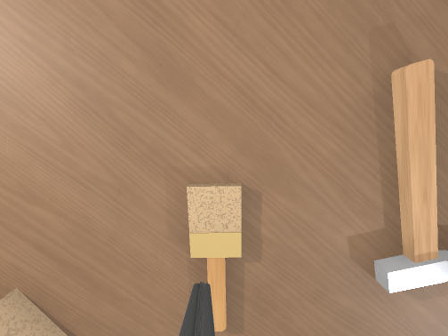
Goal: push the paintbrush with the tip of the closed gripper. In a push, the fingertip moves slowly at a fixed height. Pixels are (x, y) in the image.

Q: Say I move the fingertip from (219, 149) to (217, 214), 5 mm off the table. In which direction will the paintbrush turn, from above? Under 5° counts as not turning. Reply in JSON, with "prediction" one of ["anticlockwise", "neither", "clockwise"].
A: {"prediction": "neither"}
